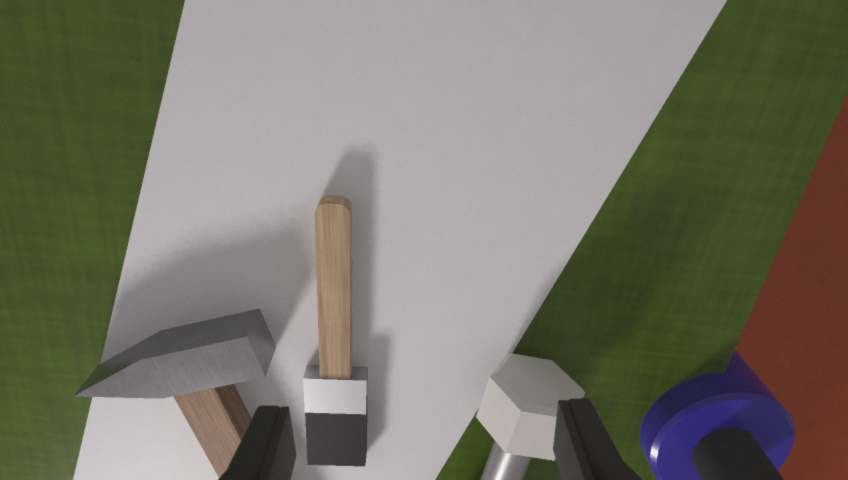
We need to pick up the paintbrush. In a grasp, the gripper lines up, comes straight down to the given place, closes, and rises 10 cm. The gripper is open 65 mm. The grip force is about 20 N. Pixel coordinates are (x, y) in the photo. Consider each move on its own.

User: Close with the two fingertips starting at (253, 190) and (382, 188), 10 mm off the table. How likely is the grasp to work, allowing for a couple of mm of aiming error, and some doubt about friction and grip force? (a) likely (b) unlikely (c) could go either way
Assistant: b

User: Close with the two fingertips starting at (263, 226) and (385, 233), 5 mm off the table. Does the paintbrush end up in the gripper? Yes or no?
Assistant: Yes

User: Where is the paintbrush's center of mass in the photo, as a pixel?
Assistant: (336, 365)

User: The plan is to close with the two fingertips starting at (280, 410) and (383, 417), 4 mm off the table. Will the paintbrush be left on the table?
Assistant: No.

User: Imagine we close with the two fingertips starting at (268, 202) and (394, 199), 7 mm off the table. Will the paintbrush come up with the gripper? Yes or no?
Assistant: Yes

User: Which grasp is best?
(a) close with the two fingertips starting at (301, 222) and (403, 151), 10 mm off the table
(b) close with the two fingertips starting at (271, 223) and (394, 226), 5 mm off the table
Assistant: (b)
